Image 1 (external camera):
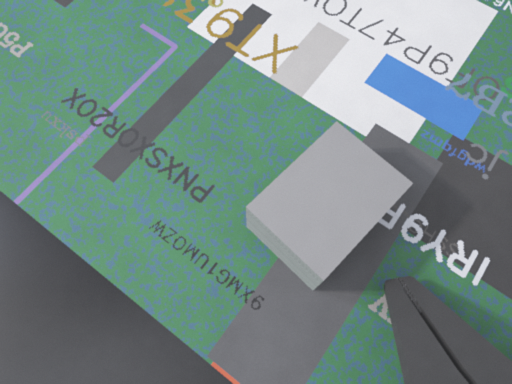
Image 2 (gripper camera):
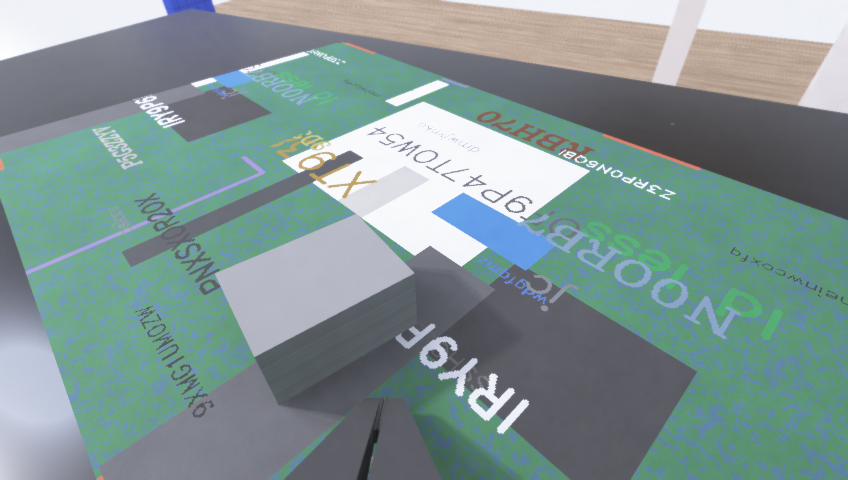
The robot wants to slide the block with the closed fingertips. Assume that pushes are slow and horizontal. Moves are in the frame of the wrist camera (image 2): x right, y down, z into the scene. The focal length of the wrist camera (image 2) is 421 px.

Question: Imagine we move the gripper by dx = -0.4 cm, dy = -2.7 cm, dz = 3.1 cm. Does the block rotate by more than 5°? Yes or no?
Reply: Yes

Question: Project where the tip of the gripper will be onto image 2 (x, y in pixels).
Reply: (382, 308)

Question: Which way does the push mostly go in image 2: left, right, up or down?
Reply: up

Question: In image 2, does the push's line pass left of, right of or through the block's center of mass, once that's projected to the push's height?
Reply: Right of it

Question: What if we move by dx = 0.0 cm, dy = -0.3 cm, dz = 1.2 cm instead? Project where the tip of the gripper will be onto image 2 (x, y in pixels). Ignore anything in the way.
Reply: (387, 381)

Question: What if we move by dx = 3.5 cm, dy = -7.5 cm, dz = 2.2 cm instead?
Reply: (478, 189)

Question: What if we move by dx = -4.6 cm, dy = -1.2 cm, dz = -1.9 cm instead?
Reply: (220, 386)

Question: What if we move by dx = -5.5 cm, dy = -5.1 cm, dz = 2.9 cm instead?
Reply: (256, 250)

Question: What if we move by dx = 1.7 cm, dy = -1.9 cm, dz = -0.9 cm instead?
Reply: (435, 355)
